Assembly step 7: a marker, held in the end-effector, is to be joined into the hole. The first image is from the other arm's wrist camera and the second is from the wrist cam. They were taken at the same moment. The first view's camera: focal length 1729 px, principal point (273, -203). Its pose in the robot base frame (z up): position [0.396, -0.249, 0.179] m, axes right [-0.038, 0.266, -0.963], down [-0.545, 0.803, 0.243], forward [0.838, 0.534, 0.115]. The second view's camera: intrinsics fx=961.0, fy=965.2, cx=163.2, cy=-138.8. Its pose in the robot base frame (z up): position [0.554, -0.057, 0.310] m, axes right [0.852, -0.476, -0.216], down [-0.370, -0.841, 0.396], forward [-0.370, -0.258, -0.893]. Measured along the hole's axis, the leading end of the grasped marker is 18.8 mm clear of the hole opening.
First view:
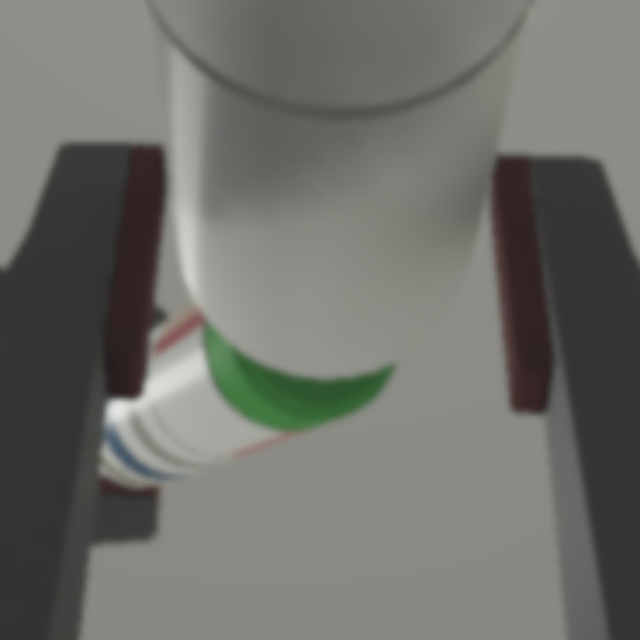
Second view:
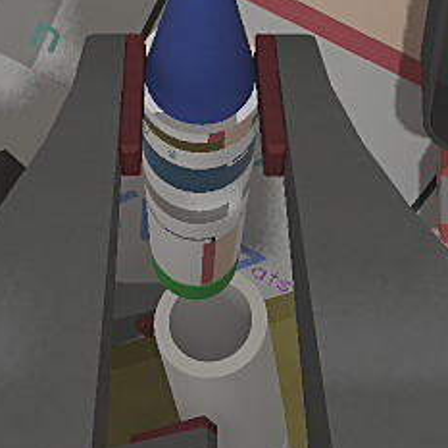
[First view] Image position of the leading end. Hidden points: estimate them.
(319, 322)
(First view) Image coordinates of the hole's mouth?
(325, 229)
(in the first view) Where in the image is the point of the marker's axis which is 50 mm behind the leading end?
(172, 403)
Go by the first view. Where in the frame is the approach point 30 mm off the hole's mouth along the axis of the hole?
(319, 368)
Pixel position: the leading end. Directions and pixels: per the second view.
(194, 255)
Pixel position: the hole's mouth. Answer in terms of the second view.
(210, 319)
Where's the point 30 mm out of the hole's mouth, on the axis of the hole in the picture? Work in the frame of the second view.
(184, 211)
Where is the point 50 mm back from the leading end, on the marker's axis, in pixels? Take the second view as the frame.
(198, 124)
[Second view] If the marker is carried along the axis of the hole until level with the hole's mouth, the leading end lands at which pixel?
(210, 320)
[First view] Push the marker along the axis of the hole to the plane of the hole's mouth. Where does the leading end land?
(323, 229)
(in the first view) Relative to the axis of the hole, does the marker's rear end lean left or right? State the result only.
Left
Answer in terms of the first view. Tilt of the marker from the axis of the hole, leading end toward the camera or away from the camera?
Toward
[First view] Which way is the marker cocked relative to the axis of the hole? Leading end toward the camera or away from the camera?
Toward
